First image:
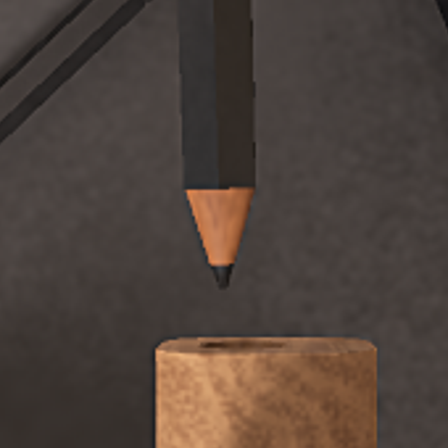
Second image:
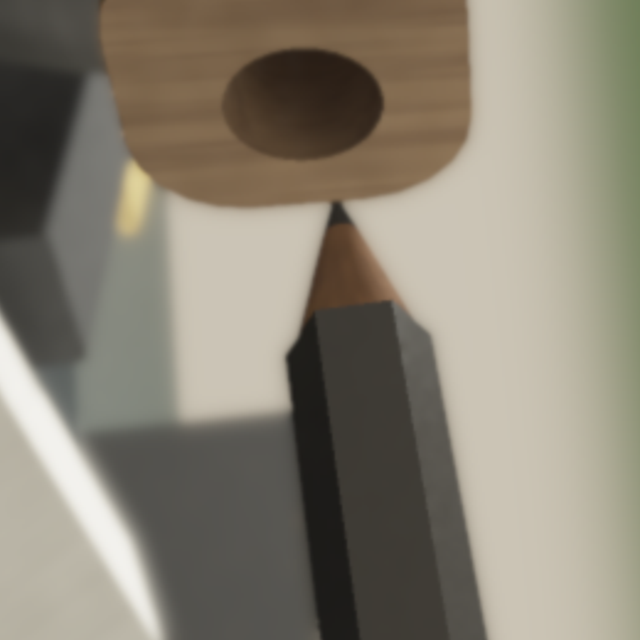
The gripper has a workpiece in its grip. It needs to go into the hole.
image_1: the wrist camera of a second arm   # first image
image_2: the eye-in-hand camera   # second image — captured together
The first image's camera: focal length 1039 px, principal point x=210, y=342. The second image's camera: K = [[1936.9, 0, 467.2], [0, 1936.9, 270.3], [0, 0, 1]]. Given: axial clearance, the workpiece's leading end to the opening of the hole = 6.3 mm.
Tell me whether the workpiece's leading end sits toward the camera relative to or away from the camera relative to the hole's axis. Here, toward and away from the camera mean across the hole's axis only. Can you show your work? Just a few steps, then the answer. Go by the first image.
The first image: leading end at x=223, y=288, hole at x=244, y=344
The second image: leading end at x=336, y=204, hole at x=303, y=106
Let g be the gap along the axis, d the offset away from the first image's camera, and s the offset to the right in the first image
s ≈ -2.3 mm
In the first image it looks 6.2 mm out along the axis: 1.0 g + 0.08 d = 6.2
In the second image it looks 1.8 mm across the axis (right is positive): -1.0 d - 0.1 s = 1.8
Solving: g = 6.3 mm, d = -1.6 mm
Answer: toward

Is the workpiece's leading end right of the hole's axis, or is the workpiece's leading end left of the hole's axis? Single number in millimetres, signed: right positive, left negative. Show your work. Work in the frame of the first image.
Leading end at x=223, y=288, hole at x=244, y=344
Gap along the axis ≈ 6.3 mm
Pushed straight in, it lands at x=223, y=346
Its miss has a component of 21.1 px left
Scale that way ≈ 9.16 px/mm
Offset = 21.1 / 9.16 = 2.3 mm
Answer: -2.3

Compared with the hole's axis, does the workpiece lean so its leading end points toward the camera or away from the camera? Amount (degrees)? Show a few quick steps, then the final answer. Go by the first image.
If it were straight, the workpiece would be seen about 88° from end-on
It's seen about 84° from end-on
Its rear end leans 88 - 84 = 4° toward the camera, so its leading end points away from the camera
Answer: 4 degrees away

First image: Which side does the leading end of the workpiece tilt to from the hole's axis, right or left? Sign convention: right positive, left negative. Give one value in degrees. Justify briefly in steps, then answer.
Leading end at x=223, y=288
20 mm back along its center line: x=217, y=98
If it were straight, that would be at x=221, y=100
The difference has a component of 3.6 px left
At about 9.46 px/mm, that's 3.6 / 9.46 = 0.4 mm
Its rear end leans asin(0.4 / 20) = 1° that way, so its leading end points right
Answer: 1
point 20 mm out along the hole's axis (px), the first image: x=243, y=161
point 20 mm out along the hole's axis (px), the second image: x=313, y=366
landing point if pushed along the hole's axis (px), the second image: x=332, y=128

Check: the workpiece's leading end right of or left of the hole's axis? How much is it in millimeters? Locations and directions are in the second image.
1.8 mm right
